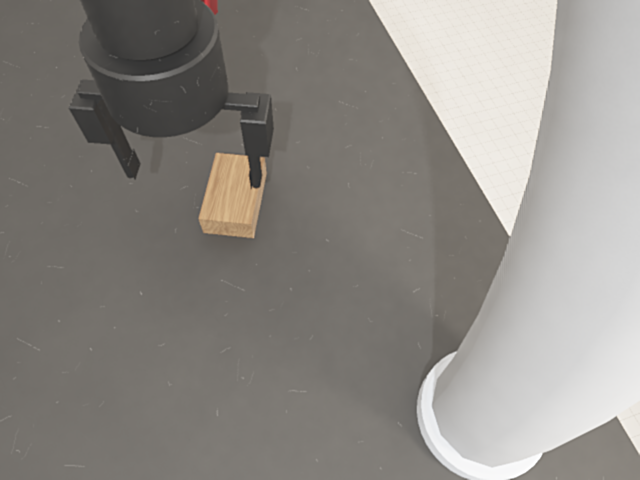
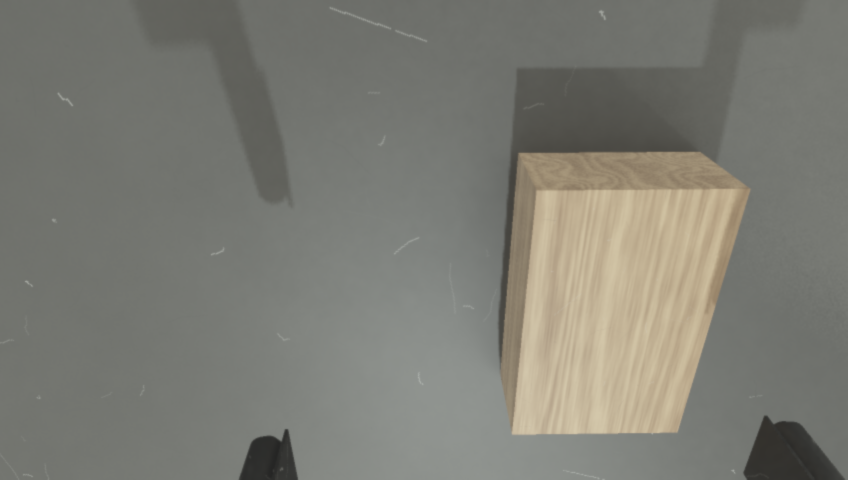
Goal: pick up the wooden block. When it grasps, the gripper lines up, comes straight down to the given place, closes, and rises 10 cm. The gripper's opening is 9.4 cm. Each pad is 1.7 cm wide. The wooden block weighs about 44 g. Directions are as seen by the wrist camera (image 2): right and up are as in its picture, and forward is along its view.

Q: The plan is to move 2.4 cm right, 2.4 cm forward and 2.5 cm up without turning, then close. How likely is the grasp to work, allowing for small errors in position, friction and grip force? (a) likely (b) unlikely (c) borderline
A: a

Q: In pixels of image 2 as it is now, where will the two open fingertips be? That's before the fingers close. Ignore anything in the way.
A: (412, 320) and (789, 310)

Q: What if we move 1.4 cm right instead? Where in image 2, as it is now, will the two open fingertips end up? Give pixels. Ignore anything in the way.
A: (360, 457) and (819, 445)
